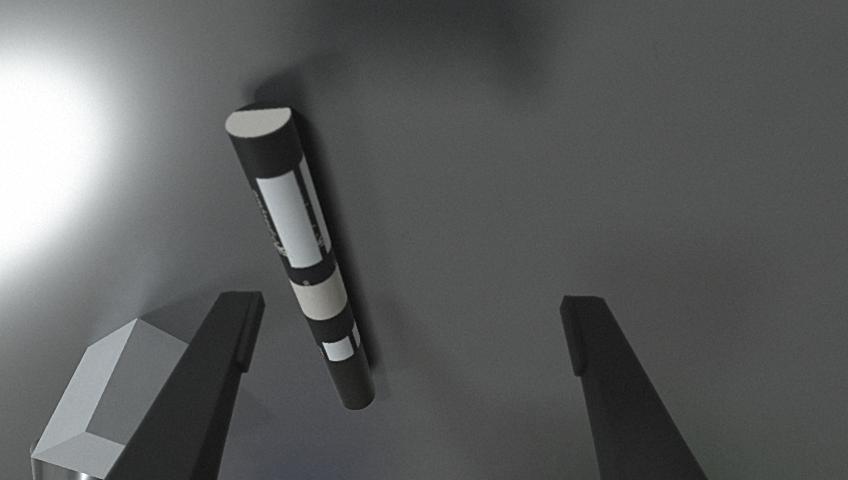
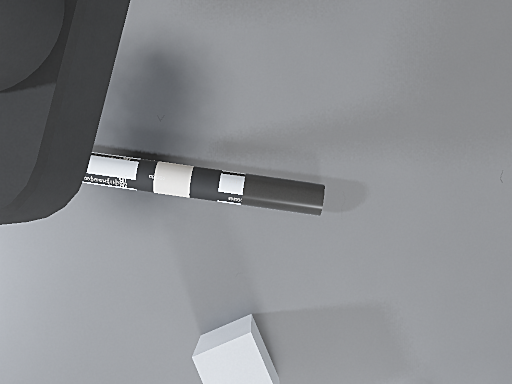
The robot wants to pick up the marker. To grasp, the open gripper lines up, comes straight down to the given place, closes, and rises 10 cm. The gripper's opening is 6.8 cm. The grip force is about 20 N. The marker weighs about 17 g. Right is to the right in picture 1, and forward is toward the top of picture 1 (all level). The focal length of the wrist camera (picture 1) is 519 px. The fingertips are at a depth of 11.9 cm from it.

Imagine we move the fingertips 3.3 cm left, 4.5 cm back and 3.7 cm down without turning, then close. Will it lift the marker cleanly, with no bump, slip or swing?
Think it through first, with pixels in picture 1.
Open fingertips: [219, 290] and [419, 293]
Their height above the table: 0.8 cm
Way in: clear.
The fingers overlap it by 0.8 cm from their tips.
Width at the pads: 1.6 cm
Once gripped, the pads press on it about 5° from head-on.
Weight: about 17 g
Center of mass: [322, 294], 0.2 cm horizontally from the middle of where it's gripped
The pads can hold that.
Answer: Yes
